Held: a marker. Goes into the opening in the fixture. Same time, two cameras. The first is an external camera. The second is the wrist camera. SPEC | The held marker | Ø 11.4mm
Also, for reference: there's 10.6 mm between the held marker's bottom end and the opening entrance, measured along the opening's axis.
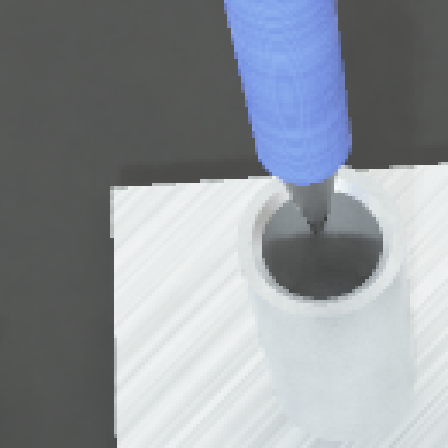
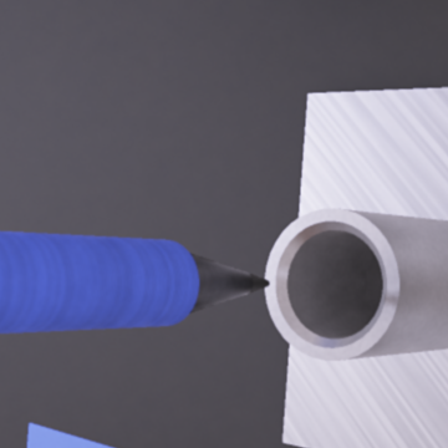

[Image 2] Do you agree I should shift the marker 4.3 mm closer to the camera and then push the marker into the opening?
Yes. It's already straight, so go ahead.
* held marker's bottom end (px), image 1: [318, 232]
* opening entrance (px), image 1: [321, 239]
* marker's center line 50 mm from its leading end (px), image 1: [282, 17]
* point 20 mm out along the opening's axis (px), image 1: [309, 169]
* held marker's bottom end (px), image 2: [266, 283]
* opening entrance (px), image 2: [328, 284]
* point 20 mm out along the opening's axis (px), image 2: [254, 284]
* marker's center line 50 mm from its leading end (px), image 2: [17, 282]
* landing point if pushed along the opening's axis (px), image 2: [305, 283]
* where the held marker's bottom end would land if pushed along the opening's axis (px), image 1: [324, 267]
